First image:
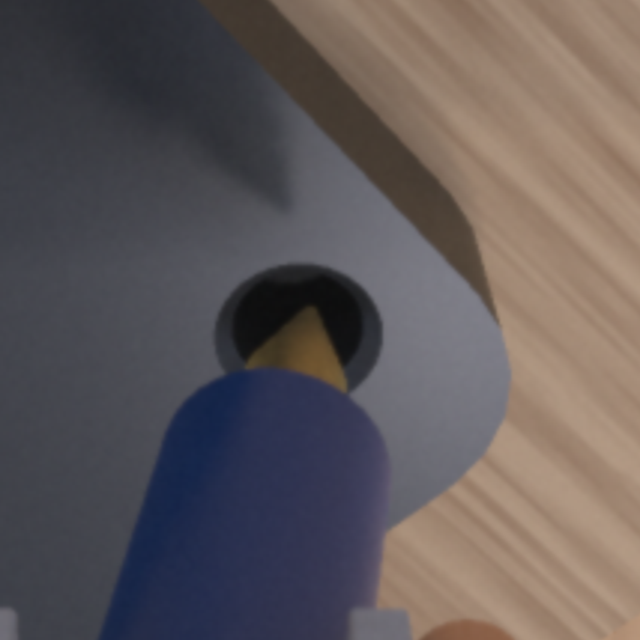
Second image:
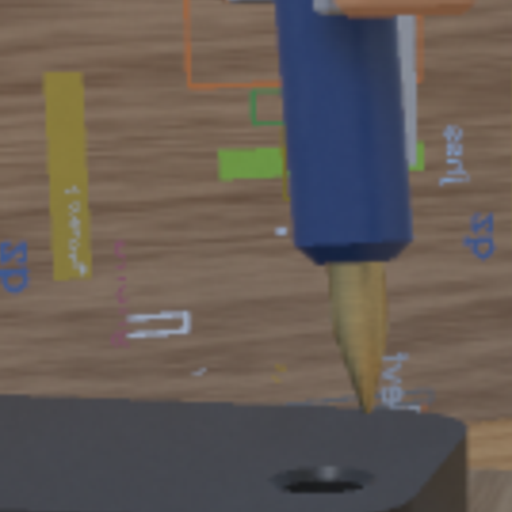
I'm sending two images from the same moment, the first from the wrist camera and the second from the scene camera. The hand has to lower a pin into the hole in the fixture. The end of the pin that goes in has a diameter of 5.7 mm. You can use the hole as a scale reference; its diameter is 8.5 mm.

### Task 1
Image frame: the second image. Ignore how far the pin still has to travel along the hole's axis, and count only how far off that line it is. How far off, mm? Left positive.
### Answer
-4.6 mm

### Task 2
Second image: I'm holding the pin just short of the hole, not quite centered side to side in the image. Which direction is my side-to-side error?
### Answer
Rightward.

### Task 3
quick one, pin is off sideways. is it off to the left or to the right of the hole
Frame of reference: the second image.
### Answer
to the right

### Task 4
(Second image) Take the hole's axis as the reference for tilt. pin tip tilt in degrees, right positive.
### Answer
3.2

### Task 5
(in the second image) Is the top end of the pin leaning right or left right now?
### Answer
Left

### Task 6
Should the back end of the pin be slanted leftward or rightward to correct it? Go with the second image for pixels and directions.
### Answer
It should be slanted rightward.

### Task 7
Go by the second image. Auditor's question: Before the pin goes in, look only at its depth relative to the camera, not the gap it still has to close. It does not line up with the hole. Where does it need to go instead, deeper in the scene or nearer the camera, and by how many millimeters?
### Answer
Nearer the camera, 2.9 mm

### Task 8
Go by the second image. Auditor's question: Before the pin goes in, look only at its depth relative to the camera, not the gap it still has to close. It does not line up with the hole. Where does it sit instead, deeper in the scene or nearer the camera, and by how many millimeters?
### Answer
Deeper in the scene, 2.9 mm

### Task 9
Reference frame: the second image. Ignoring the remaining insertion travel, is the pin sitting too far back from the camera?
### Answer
Yes.

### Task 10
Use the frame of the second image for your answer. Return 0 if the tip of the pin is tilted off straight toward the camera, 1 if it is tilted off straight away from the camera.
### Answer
0
